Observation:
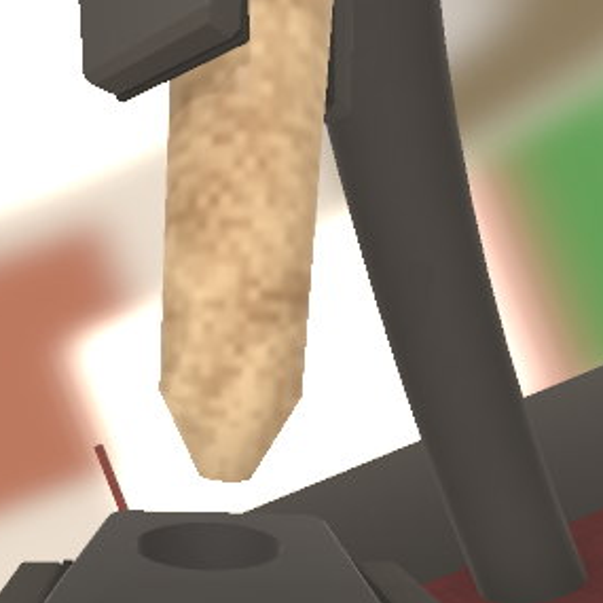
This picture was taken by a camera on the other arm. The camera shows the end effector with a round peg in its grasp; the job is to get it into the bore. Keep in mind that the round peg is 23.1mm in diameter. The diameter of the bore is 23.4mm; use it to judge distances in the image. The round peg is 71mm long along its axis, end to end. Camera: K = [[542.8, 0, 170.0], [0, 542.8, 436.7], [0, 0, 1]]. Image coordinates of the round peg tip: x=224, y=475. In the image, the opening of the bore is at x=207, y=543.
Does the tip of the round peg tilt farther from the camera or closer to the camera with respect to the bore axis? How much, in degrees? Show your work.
If it were straight, the round peg would be seen about 79° from end-on
It's seen about 77° from end-on
Its back end leans 79 - 77 = 2° closer to the camera, so its tip points farther from the camera
=> 2 degrees farther
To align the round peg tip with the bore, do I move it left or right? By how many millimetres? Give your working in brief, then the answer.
Tip at x=224, y=475, bore at x=207, y=543
Gap along the axis ≈ 9.9 mm
Pushed straight in, it lands at x=224, y=533
Its miss has a component of 16.1 px right
Scale that way ≈ 6.1 px/mm
Offset = 16.1 / 6.1 = 2.6 mm
=> 2.6 mm left
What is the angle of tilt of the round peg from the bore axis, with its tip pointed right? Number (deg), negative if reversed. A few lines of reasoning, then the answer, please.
Tip at x=224, y=475
50 mm back along its center line: x=242, y=155
If it were straight, that would be at x=229, y=159
The difference has a component of 13.0 px right
At about 6.56 px/mm, that's 13.0 / 6.56 = 2.0 mm
Its back end leans asin(2.0 / 50) = 2° that way, so its tip points left
=> -2
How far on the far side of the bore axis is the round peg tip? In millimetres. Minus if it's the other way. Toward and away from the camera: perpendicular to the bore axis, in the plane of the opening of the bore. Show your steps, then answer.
Tip at x=224, y=475, bore at x=207, y=543
Gap along the axis ≈ 9.9 mm
Pushed straight in, it lands at x=224, y=533
Its miss has a component of 10.1 px farther from the camera
Scale that way ≈ 1.89 px/mm
Offset = 10.1 / 1.89 = 5.3 mm
=> 5.3
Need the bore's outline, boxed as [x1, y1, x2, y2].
[134, 522, 282, 570]
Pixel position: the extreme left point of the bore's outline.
x=135, y=541
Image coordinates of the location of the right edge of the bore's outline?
x=281, y=545
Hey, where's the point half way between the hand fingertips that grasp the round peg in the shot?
x=228, y=103
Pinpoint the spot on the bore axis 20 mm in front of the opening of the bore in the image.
x=209, y=418
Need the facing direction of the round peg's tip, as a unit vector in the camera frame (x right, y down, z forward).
[-0.04, 0.99, 0.16]
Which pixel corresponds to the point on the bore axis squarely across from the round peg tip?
x=208, y=482
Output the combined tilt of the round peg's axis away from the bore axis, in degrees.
3
